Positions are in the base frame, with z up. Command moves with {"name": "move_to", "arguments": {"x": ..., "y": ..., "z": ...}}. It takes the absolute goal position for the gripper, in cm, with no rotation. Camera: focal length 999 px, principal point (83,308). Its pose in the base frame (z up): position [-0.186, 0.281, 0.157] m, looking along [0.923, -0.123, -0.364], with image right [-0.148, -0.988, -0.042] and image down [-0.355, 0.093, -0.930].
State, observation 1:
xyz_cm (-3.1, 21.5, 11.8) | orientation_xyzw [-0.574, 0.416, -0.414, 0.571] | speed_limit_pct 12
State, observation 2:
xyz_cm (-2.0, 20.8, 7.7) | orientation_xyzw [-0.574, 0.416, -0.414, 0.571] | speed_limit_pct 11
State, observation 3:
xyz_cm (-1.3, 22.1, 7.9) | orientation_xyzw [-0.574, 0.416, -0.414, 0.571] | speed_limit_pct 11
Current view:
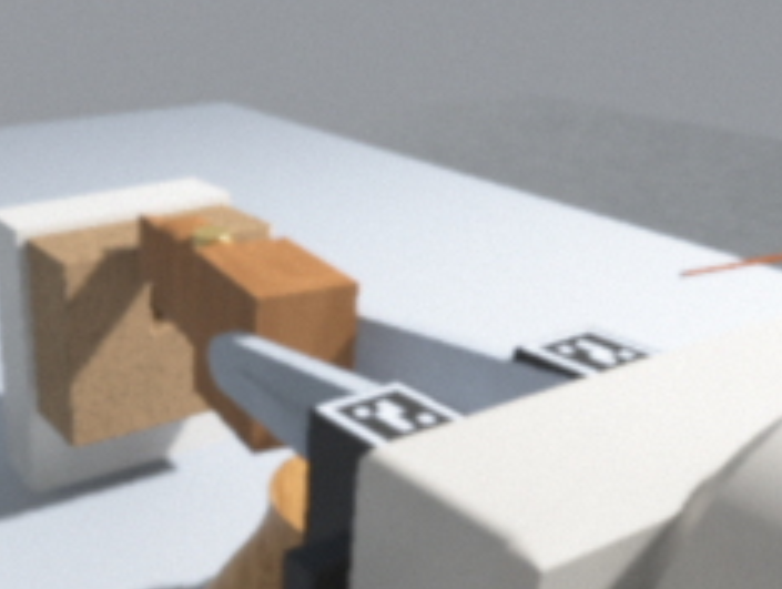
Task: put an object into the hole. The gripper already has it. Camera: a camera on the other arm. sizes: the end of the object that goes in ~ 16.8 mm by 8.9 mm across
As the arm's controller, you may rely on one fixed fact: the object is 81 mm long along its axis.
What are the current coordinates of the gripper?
(-1.3, 22.1, 7.9)
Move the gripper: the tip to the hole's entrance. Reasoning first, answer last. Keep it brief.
Now at (-1.3, 22.1, 7.9)
Move by (0.2, -0.4, -1.7)
x: -1.3 + 0.2 = -1.1
y: 22.1 - 0.4 = 21.7
z: 7.9 - 1.7 = 6.2
Answer: {"name": "move_to", "arguments": {"x": -1.1, "y": 21.7, "z": 6.2}}
